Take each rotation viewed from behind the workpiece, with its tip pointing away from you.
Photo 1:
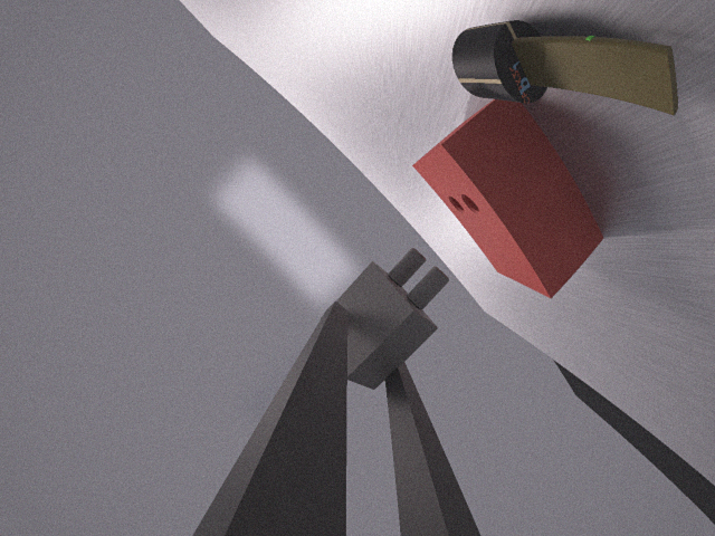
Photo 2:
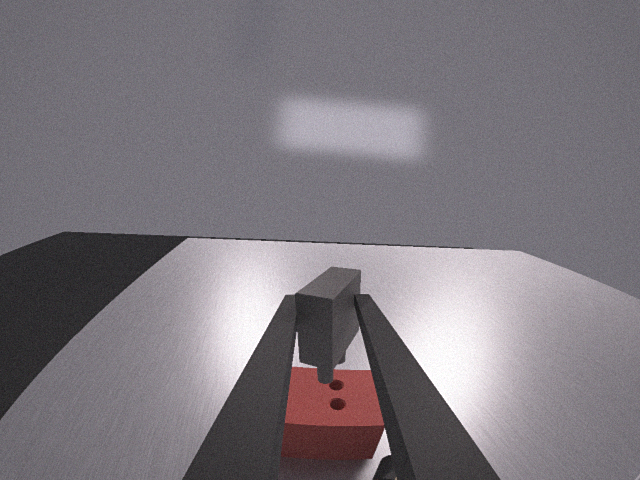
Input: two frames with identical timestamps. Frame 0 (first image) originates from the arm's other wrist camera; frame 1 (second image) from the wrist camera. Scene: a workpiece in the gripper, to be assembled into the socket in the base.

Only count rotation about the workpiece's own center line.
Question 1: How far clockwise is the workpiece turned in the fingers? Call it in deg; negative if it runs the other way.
25
